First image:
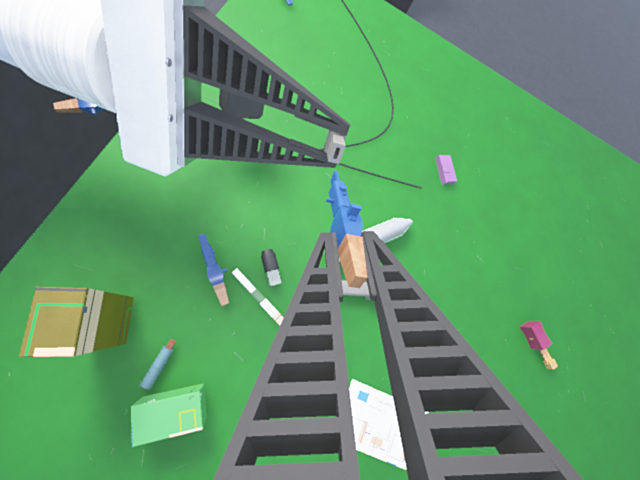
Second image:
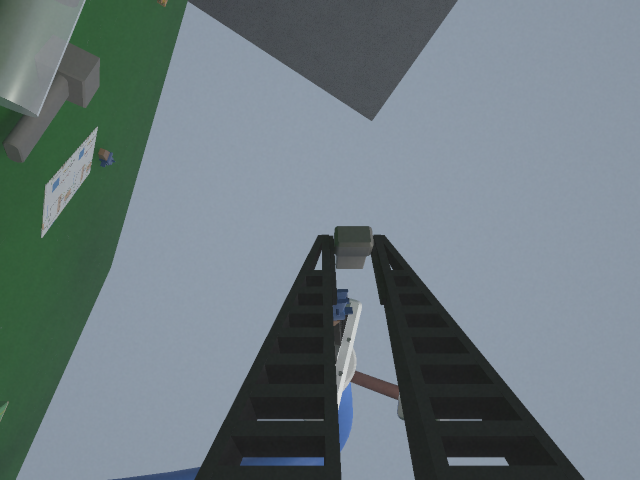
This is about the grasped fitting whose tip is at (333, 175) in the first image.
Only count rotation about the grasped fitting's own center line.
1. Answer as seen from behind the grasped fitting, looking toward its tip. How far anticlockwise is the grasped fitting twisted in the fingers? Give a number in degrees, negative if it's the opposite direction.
-20
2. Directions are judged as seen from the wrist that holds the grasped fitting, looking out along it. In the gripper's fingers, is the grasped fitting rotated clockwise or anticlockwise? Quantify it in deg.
Clockwise, 20°
